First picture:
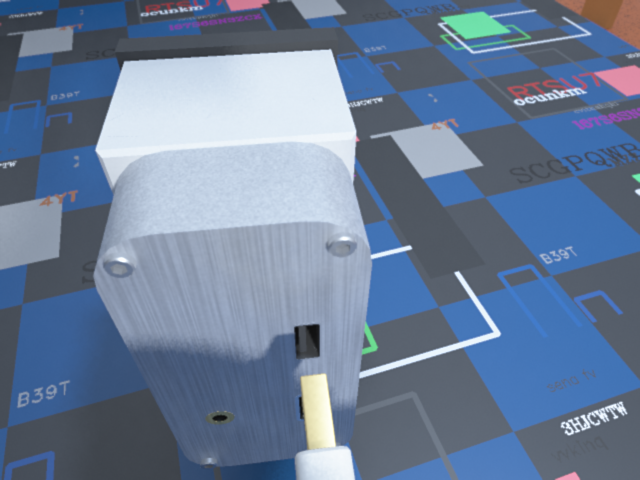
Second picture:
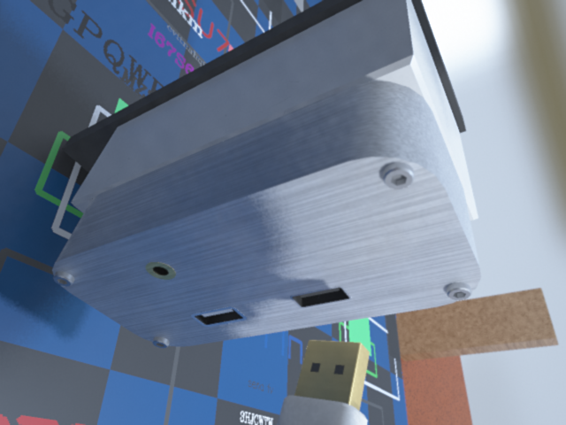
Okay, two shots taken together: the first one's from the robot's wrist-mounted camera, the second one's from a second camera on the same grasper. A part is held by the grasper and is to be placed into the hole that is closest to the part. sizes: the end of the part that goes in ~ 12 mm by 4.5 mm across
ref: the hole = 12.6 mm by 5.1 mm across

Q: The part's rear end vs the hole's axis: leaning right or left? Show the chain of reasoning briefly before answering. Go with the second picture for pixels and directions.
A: Tip at (338, 345)
10 mm back along its center line: (327, 395)
If it were straight, that would be at (336, 395)
The difference has a component of 8.4 px left
At about 5.36 px/mm, that's 8.4 / 5.36 = 1.6 mm
Its rear end leans asin(1.6 / 10) = 9° that way, so its tip points right
So: Left

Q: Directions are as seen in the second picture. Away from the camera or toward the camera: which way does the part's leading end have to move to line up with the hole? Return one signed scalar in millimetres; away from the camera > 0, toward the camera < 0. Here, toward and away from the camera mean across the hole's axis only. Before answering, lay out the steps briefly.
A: The second picture: tip at (338, 345), hole at (320, 297)
The first picture: tip at (313, 385), hole at (307, 342)
Let g be the gap along the axis, d the offset away from the second picture's camera, and s the offset to the right in the second picture
s ≈ 4.5 mm
In the second picture it looks 9.1 mm out along the axis: 0.86 g + 0.51 d - 0.01 s = 9.1
In the first picture it looks 0.1 mm across the axis (right is positive): 0.86 d + 0.51 s = 0.1
Solving: g = 12.1 mm, d = -2.6 mm
So: 2.6

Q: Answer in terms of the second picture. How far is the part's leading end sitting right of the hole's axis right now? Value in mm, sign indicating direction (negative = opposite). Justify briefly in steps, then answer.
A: Tip at (338, 345), hole at (320, 297)
Gap along the axis ≈ 12.2 mm
Pushed straight in, it lands at (341, 293)
Its miss has a component of 20.3 px right
Scale that way ≈ 4.5 px/mm
Offset = 20.3 / 4.5 = 4.5 mm
So: 4.5

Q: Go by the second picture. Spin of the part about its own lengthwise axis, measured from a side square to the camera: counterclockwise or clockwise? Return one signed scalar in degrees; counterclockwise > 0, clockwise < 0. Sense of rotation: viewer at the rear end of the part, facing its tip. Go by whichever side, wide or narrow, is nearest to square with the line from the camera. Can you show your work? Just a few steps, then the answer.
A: Across its tip, its midline runs from (313, 344) to (365, 346)
Square to the camera, that would run from (309, 337) to (368, 353)
So it's rolled about 31° counterclockwise
So: 31

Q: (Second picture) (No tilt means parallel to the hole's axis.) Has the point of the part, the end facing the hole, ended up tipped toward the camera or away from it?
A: Toward the camera

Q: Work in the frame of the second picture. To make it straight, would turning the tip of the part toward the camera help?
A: No
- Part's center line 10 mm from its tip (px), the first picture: (320, 444)
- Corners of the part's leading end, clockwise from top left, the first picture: (299, 375), (326, 372), (325, 393), (301, 396)
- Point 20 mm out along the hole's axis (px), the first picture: (319, 439)
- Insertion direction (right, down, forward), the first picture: [-0.12, -0.71, 0.69]
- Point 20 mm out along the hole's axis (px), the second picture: (313, 386)
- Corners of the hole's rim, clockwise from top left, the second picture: (290, 296), (340, 286), (350, 298), (301, 307)
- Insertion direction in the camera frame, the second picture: [0.13, -0.74, 0.66]
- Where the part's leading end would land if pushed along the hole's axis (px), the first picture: (306, 327)
